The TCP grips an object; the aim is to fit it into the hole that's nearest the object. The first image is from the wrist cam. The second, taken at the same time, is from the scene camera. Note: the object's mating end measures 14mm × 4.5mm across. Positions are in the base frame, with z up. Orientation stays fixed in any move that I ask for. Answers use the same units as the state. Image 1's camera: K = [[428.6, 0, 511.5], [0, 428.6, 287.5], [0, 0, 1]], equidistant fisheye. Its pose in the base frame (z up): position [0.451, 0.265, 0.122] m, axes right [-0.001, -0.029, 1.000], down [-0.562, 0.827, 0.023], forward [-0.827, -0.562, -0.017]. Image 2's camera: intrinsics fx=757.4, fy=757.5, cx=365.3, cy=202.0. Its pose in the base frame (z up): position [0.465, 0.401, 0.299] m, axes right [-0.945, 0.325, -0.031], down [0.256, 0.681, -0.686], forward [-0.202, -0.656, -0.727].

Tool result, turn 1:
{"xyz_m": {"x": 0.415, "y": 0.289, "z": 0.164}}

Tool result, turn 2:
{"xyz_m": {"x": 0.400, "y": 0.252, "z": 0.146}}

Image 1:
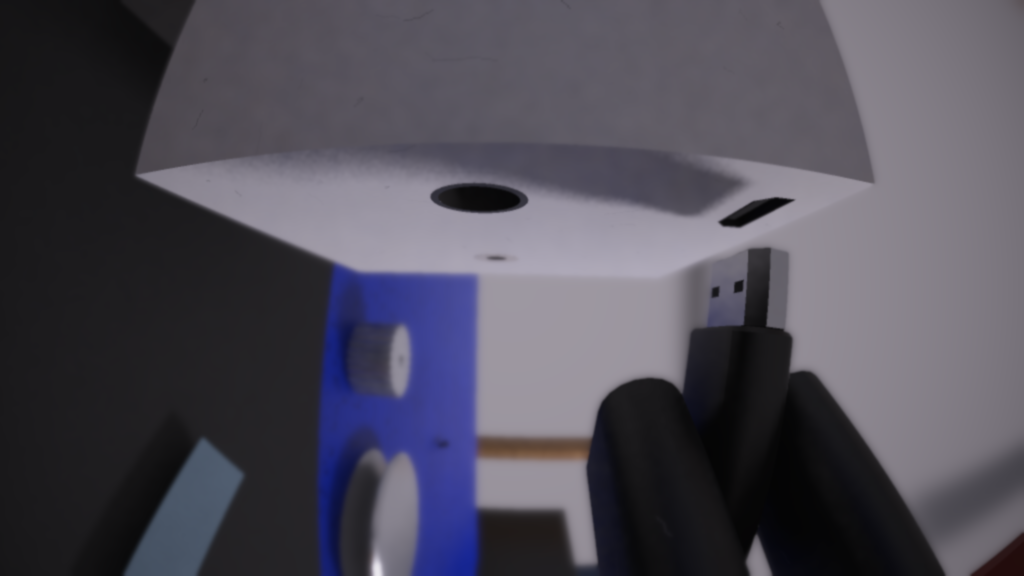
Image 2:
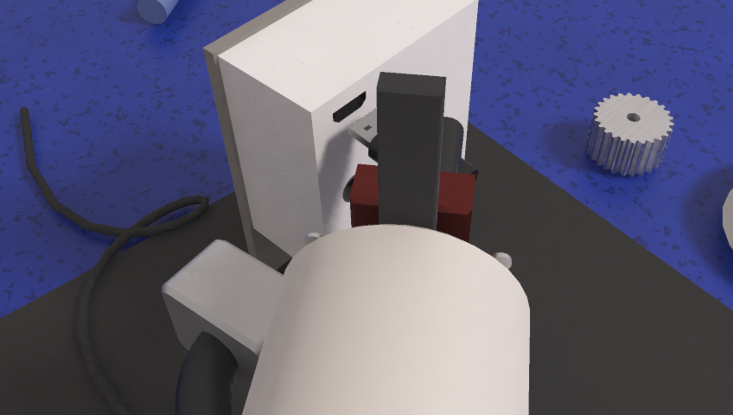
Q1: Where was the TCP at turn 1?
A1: {"x": 0.415, "y": 0.289, "z": 0.164}
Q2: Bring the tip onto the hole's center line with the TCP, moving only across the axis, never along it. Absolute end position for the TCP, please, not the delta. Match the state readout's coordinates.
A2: {"x": 0.400, "y": 0.252, "z": 0.148}
